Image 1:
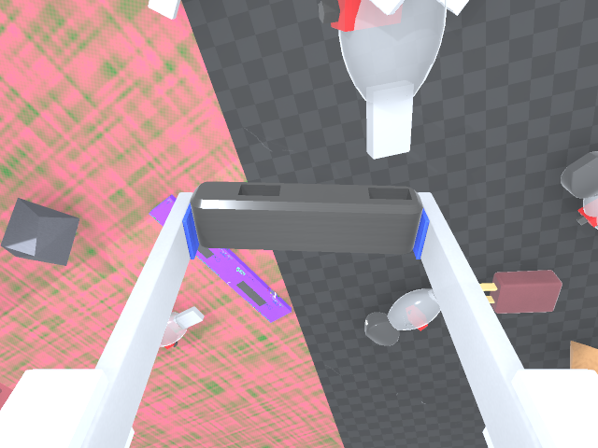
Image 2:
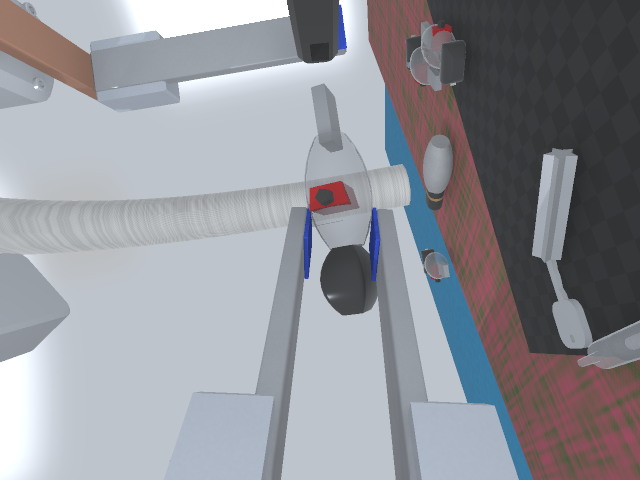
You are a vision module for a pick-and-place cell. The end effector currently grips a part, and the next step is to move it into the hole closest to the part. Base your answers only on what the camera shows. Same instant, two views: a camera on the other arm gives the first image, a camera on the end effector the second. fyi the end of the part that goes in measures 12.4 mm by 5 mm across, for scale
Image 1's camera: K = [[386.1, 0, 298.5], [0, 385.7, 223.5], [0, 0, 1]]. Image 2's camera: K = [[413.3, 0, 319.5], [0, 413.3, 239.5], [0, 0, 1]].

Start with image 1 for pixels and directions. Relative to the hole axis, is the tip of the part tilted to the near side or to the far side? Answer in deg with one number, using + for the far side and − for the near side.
-2
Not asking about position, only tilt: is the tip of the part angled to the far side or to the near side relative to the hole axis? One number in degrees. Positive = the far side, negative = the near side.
-2
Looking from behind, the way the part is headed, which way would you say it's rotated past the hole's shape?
Counterclockwise.
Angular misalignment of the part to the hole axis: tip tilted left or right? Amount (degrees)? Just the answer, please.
7 deg right
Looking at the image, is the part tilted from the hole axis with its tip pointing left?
no
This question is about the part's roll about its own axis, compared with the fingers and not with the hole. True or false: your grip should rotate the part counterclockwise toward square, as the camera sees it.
False
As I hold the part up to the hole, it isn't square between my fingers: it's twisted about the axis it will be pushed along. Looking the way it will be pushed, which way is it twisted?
Counterclockwise
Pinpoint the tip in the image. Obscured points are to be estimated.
[388, 152]
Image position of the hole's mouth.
[389, 193]
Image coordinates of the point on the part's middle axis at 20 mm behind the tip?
[389, 88]
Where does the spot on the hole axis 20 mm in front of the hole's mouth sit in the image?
[398, 140]
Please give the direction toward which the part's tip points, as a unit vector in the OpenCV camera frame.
[0.11, 0.82, 0.56]
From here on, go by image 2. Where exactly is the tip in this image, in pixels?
[323, 91]
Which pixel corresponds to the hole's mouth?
[319, 52]
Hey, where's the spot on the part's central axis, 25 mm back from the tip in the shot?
[333, 157]
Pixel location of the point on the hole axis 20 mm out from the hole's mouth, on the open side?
[324, 106]
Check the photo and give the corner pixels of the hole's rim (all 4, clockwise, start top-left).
[309, 44], [328, 42], [329, 59], [311, 61]
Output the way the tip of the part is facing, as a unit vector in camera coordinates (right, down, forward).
[-0.15, -0.98, 0.11]
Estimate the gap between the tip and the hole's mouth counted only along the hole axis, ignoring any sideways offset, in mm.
15.6
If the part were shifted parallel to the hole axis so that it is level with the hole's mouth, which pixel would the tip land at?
[319, 49]
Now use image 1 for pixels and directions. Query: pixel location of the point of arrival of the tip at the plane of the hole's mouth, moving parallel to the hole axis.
[381, 193]
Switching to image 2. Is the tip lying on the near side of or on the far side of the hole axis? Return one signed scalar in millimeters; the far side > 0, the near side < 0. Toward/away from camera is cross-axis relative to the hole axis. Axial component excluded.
-2.7
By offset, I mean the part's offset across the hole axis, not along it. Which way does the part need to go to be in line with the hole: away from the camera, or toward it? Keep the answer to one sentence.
It needs to go away from the camera.
